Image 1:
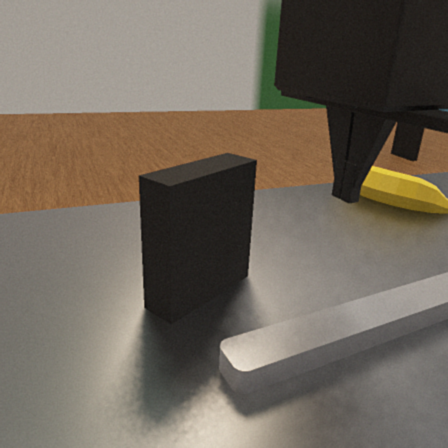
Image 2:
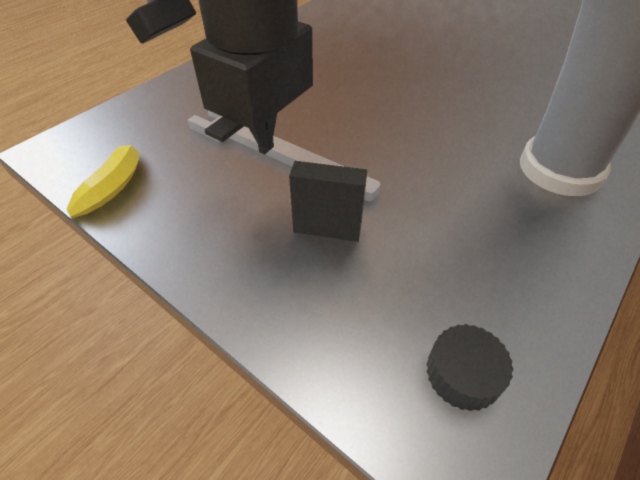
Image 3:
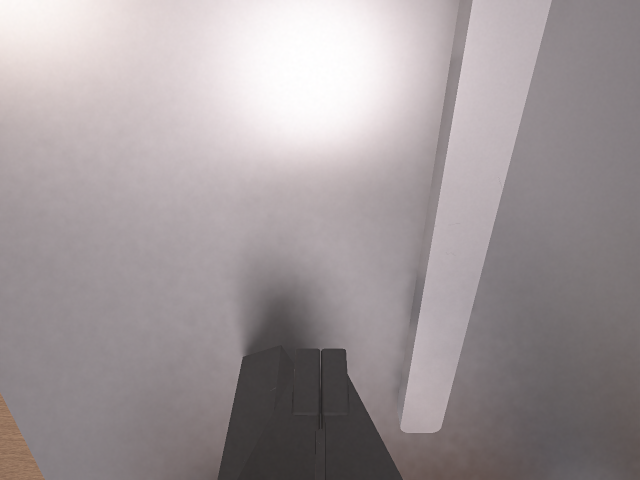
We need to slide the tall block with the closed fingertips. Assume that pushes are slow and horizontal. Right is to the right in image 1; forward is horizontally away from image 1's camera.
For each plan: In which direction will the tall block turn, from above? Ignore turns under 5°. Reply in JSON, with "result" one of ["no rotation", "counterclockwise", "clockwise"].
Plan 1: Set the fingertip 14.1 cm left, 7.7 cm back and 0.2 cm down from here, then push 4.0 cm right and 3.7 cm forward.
{"result": "no rotation"}
